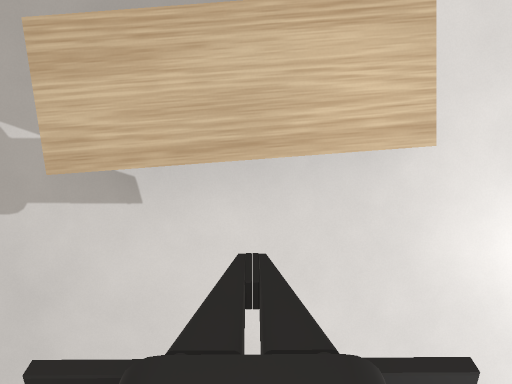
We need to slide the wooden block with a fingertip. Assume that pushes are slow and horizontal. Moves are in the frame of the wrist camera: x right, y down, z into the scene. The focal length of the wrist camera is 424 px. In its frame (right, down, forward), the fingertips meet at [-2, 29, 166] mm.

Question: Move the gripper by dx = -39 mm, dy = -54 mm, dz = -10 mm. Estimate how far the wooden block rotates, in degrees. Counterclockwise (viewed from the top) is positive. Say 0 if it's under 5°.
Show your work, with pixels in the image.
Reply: The push goes from [252, 265] to [147, 124].
In the image, it goes mostly up.
The center of mass is at [238, 89]. Projected to the push's height, it's at [236, 85].
The push's line passes left of the center of mass.
Pushing up, left of the center of mass, turns it clockwise.
Answer: -16
